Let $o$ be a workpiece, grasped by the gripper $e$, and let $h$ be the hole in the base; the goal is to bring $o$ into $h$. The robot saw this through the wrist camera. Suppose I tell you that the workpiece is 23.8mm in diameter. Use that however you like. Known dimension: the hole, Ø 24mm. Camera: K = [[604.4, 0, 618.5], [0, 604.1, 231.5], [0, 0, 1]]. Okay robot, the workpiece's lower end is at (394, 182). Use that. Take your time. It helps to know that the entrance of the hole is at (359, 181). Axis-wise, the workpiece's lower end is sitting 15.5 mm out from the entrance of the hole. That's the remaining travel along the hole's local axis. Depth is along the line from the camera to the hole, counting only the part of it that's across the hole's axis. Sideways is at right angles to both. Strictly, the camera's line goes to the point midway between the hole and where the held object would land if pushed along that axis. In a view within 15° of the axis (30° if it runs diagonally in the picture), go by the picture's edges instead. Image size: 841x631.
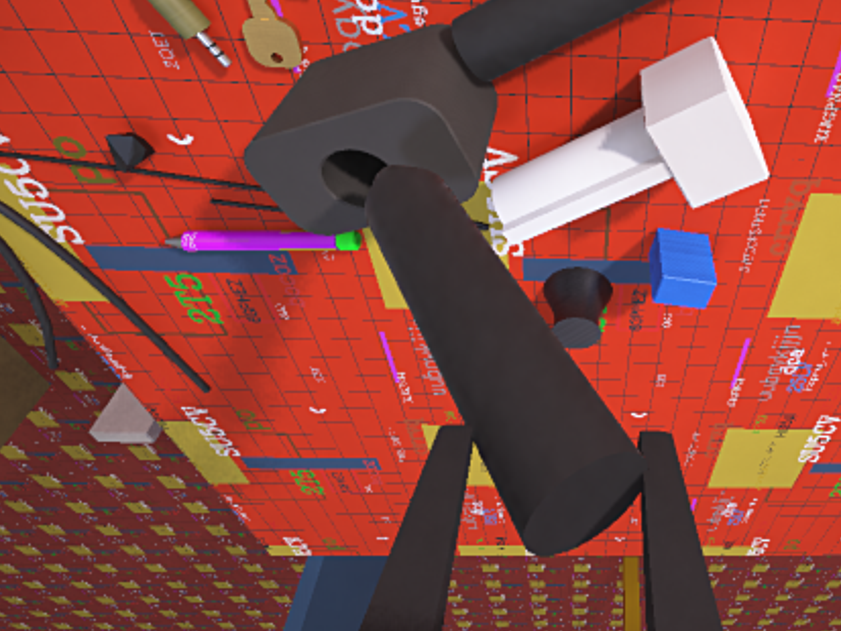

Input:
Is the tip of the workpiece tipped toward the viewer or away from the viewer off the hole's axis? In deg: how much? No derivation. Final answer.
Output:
21° away
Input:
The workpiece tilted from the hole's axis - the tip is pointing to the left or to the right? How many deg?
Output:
23° left
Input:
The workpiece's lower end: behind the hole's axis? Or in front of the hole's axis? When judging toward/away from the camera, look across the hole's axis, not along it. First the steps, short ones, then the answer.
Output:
Tip at (394, 182), hole at (359, 181)
Gap along the axis ≈ 15.5 mm
Pushed straight in, it lands at (407, 152)
Its miss has a component of 45.5 px toward the viewer
Scale that way ≈ 2.37 px/mm
Offset = 45.5 / 2.37 = 19.2 mm
Answer: in front
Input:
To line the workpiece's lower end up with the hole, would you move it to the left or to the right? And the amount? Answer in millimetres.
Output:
9.4 mm left
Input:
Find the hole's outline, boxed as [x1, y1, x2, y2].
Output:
[320, 151, 397, 209]
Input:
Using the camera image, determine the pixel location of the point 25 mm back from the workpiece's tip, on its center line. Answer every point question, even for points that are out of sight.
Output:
(420, 224)
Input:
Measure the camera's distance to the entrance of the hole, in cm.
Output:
21.6 cm
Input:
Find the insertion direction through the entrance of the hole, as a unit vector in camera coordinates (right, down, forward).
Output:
[-0.02, -0.67, 0.74]
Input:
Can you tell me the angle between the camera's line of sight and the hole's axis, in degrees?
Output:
43
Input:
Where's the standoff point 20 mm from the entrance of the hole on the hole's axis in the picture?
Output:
(340, 221)
